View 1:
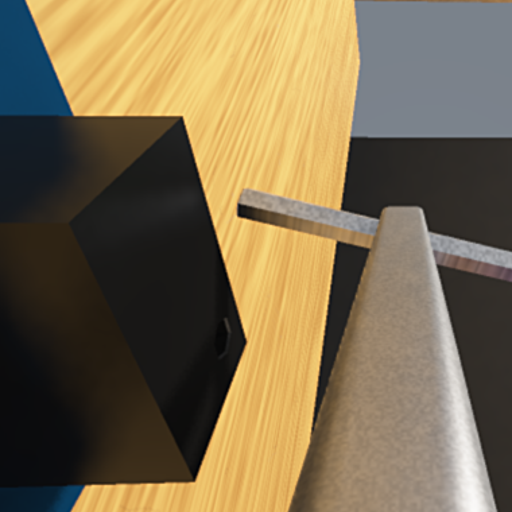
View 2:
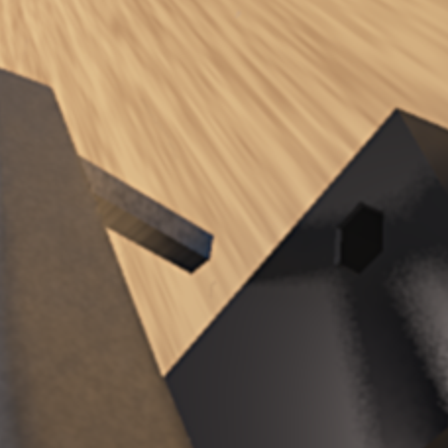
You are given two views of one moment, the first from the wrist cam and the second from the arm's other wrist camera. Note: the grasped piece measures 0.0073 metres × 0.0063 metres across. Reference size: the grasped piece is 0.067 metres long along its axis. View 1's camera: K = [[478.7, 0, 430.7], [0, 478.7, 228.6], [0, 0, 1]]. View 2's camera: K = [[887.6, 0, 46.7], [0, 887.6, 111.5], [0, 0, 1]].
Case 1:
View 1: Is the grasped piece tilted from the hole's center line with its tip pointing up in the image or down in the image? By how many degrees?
Up, 13.6°

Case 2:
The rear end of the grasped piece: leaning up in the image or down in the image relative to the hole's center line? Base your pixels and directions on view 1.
Down

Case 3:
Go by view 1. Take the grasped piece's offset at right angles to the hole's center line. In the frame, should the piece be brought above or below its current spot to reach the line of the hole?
Below

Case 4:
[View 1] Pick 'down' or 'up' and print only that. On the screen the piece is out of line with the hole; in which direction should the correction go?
down

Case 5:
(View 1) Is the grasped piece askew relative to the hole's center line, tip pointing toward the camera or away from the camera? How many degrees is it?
Toward, 6.3°

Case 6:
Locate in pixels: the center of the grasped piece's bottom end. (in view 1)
(241, 201)

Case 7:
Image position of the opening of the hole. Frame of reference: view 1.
(222, 338)

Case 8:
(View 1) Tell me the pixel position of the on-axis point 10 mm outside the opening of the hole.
(270, 337)

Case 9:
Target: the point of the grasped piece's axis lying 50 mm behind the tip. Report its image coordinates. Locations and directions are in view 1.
(461, 254)

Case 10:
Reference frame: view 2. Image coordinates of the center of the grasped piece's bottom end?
(197, 251)

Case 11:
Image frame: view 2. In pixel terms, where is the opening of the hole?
(358, 238)

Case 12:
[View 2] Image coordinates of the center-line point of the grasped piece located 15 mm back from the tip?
(120, 207)

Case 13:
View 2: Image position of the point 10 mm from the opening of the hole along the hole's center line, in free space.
(284, 212)

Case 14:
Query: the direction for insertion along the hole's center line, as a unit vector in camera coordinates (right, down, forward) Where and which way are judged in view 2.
[0.90, 0.33, 0.28]

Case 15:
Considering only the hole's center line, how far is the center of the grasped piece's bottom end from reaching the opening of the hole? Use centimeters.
0.35 cm

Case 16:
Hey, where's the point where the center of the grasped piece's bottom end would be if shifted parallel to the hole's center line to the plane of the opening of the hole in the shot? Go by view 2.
(218, 258)

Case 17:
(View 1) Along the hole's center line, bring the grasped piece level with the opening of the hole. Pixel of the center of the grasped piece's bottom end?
(224, 202)
